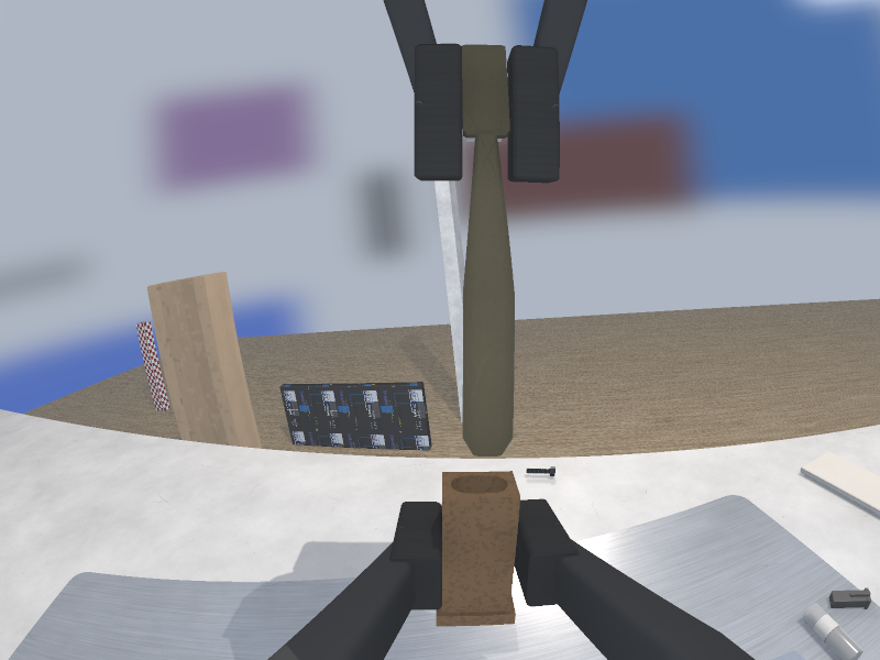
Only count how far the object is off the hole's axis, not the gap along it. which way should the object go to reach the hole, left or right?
left
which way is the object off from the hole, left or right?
right
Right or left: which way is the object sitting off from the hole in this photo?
right
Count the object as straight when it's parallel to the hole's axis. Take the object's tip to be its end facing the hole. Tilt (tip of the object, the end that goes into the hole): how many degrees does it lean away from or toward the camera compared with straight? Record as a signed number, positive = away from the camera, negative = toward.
-7.8°
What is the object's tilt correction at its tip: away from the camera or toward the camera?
The tip needs 7.8° away from the camera.
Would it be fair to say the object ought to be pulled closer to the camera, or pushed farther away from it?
pulled
